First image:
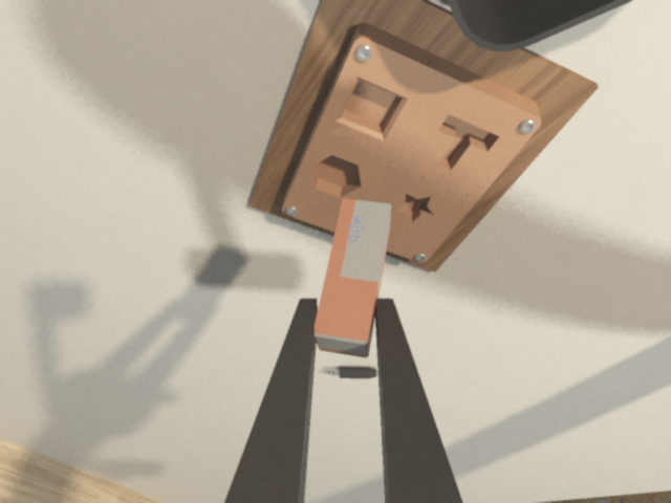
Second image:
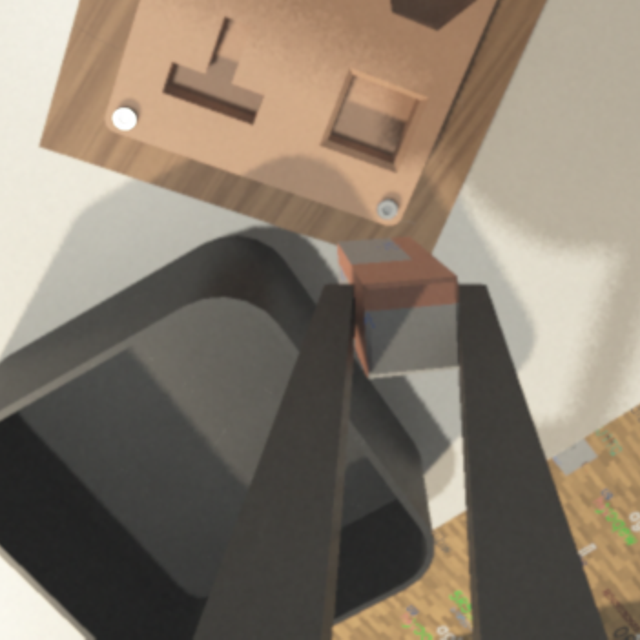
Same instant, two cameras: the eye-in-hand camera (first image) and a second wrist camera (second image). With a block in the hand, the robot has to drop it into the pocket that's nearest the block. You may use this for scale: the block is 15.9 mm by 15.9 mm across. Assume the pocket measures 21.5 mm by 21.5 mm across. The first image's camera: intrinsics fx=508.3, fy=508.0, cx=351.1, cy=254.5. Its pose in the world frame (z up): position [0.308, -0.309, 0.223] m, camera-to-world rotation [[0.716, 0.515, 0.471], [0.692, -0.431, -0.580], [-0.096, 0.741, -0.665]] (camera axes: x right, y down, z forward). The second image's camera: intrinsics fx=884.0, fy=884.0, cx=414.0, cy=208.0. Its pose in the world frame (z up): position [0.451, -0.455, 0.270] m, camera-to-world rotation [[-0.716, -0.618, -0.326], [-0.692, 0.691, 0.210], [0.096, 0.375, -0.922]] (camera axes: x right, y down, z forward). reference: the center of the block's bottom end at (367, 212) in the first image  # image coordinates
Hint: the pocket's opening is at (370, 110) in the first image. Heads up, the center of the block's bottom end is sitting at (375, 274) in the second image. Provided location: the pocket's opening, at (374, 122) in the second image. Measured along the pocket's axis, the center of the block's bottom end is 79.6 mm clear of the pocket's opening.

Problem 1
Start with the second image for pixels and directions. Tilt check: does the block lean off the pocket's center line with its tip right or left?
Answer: left
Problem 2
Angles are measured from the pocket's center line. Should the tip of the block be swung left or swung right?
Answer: It should be swung right.
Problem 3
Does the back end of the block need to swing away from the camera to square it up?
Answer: Yes
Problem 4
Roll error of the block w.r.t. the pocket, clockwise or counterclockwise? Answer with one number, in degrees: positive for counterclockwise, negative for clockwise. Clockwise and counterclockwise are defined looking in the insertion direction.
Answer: 23
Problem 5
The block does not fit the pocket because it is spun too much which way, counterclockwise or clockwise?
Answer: counterclockwise
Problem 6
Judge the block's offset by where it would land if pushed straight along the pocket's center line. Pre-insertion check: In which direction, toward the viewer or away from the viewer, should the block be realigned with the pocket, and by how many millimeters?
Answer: Toward the viewer, 10 mm
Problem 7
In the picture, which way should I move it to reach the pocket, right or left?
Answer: right
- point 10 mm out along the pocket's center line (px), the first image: (369, 122)
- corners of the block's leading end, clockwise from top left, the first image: (345, 198), (388, 203), (388, 225), (347, 220)
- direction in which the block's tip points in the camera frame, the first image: [0.18, -0.88, 0.44]
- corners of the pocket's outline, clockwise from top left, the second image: (353, 76), (421, 101), (394, 166), (327, 142)
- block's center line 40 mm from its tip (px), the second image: (406, 317)
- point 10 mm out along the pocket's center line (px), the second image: (376, 132)
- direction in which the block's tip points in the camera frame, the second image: [-0.18, -0.11, 0.98]
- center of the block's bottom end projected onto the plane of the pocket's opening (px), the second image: (360, 157)
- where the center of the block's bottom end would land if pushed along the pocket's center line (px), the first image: (380, 89)
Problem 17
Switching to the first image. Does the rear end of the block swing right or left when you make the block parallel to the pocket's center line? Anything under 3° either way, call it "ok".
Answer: right
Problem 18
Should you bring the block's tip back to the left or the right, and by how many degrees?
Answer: The left, 4°
